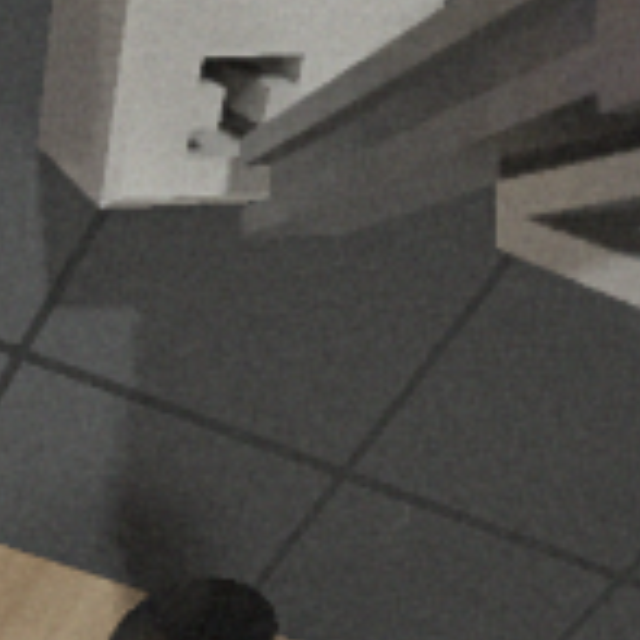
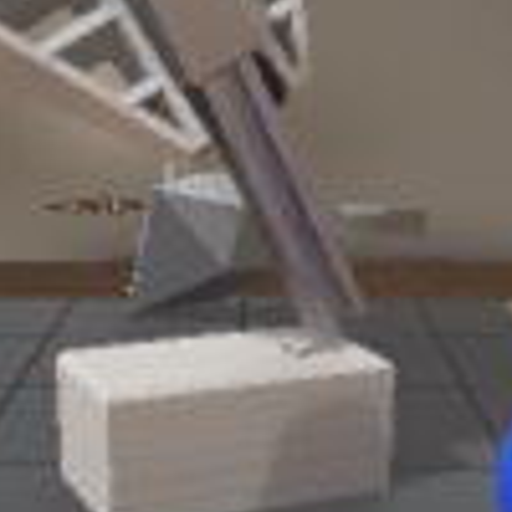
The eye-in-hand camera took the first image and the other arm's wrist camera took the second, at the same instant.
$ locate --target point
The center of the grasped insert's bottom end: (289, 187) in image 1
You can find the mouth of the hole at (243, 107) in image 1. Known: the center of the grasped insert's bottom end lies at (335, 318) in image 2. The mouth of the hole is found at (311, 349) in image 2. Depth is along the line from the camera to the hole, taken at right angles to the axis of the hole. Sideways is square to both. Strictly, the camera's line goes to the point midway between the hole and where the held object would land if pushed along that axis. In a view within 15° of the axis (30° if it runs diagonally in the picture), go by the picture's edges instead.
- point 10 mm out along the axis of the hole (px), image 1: (292, 135)
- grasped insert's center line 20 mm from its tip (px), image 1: (390, 139)
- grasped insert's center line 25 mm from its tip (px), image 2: (283, 208)
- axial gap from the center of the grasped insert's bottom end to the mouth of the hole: 4.3 mm
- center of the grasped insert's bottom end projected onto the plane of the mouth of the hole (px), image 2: (335, 341)
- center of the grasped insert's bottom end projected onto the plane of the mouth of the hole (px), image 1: (269, 174)
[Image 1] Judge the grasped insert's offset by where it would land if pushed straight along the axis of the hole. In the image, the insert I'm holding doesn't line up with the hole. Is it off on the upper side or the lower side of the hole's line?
lower
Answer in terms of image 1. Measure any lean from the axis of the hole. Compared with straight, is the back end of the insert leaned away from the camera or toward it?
Toward the camera
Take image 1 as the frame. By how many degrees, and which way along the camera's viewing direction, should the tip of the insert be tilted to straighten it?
21.2° toward the camera
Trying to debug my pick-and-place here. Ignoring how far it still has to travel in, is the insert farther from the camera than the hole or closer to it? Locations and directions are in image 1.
Farther
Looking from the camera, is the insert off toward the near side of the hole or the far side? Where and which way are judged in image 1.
Far side
